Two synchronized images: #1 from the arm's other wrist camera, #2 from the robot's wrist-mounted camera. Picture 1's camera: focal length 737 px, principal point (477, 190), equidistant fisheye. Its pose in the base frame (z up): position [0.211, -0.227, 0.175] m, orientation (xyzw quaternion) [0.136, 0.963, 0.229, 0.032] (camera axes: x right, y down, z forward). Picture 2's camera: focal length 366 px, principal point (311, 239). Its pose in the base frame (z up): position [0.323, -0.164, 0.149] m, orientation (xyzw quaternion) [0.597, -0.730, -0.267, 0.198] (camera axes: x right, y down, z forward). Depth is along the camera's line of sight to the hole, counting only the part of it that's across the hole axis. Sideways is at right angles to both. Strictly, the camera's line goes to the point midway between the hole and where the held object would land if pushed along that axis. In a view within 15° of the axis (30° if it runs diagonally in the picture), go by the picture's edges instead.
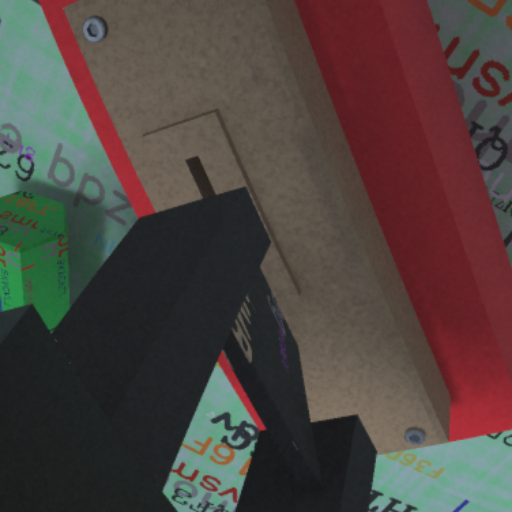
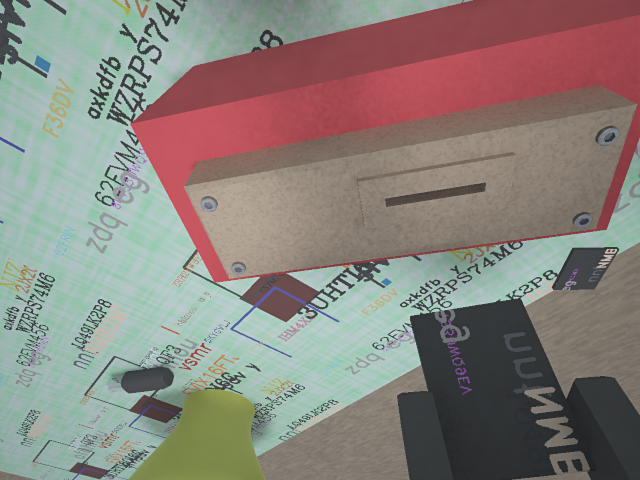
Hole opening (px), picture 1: (220, 220)
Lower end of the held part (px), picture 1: (257, 277)
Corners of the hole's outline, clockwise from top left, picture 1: (184, 159), (198, 155), (255, 276), (243, 279)
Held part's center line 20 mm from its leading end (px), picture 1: (261, 349)
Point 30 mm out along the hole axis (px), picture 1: (159, 324)
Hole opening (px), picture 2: (434, 195)
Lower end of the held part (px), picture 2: (463, 308)
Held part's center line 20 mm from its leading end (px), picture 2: (496, 404)
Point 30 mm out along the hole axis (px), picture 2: (471, 279)
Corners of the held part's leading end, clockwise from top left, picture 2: (409, 315), (520, 297), (518, 301), (409, 318)
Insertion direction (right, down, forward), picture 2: [0.03, -0.63, 0.78]
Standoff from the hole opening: 25 mm
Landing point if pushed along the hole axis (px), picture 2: (437, 239)
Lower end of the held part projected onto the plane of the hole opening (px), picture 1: (295, 195)

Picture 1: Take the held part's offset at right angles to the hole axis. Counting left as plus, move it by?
9 mm

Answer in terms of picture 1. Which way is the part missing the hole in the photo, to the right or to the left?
It's missing it to the right.

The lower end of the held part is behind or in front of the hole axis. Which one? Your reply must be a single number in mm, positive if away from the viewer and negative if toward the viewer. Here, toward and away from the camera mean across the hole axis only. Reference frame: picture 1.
-12

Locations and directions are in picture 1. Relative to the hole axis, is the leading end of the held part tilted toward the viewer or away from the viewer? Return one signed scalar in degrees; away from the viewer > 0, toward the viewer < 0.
16

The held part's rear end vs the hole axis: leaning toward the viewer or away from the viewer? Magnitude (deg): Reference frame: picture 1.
Toward, 16 deg
